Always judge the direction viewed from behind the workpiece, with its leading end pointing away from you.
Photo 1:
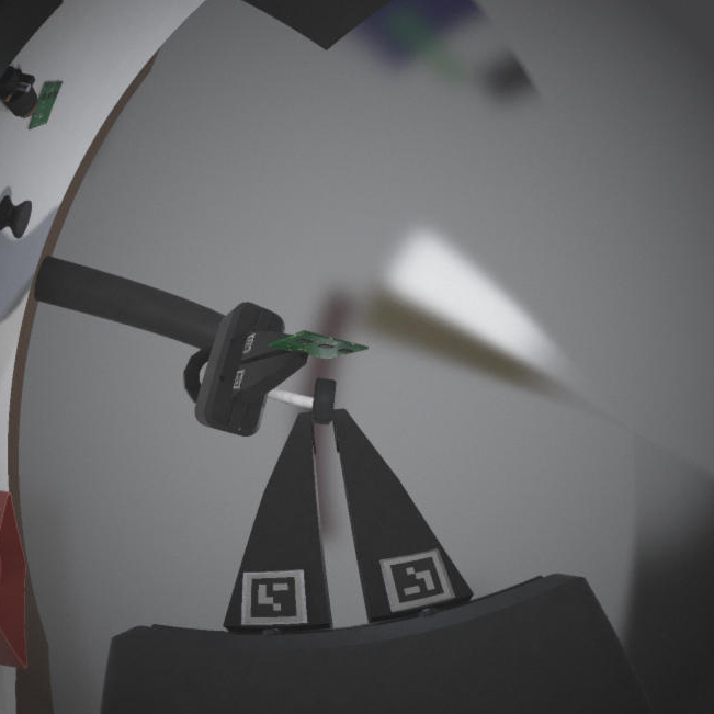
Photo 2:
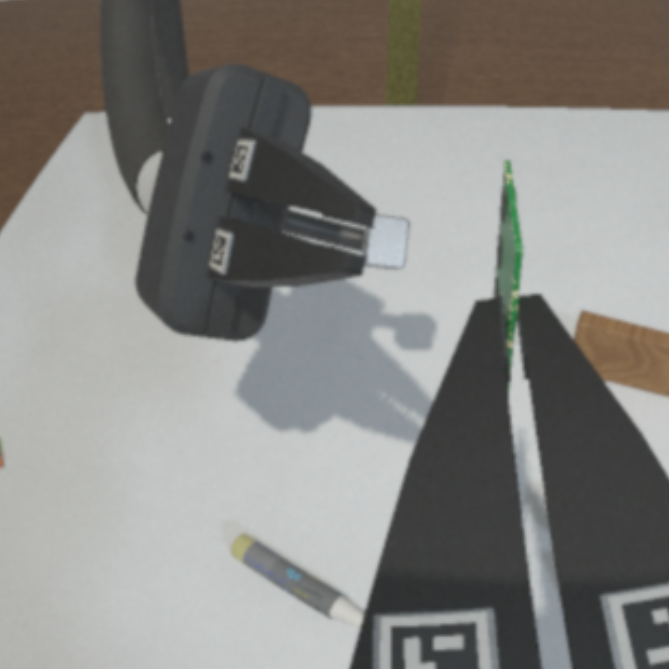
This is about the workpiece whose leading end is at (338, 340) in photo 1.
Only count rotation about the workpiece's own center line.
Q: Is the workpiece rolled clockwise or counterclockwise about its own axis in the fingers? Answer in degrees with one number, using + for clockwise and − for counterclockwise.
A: +9
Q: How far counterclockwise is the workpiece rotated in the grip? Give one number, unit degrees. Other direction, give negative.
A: -9
